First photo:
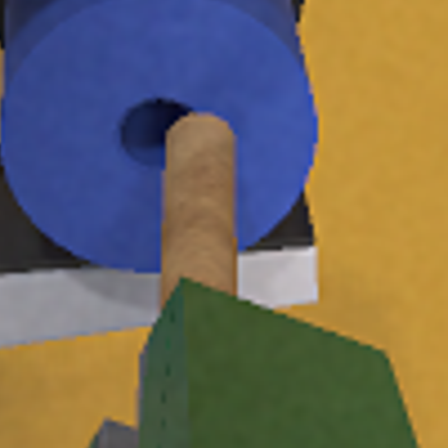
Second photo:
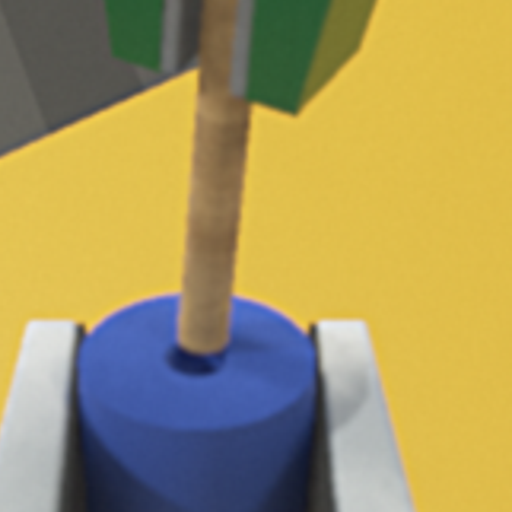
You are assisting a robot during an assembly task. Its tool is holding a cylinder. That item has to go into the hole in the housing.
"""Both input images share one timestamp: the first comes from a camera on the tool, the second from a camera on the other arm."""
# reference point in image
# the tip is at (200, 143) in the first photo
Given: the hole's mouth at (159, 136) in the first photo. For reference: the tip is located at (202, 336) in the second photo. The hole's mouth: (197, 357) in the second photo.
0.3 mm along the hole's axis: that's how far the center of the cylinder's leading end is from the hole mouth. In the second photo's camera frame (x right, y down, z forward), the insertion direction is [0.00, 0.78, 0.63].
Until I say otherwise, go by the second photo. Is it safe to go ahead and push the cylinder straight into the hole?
Not yet. Tilt the cylinder's rear end 4° to the left and 4° away from the viewer, pivoting on its tip. Shift the cylinder 2.3 mm toward the viewer. Then slide it straight in.
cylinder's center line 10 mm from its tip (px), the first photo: (198, 243)
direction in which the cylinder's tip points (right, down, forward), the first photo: [0.00, -0.48, 0.88]
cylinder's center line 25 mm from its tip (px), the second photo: (229, 48)
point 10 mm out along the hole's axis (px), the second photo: (197, 245)
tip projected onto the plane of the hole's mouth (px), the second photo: (202, 339)
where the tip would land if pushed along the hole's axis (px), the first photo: (200, 140)

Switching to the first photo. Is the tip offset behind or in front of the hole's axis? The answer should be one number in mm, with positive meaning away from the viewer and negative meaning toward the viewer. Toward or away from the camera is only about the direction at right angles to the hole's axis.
+0.5
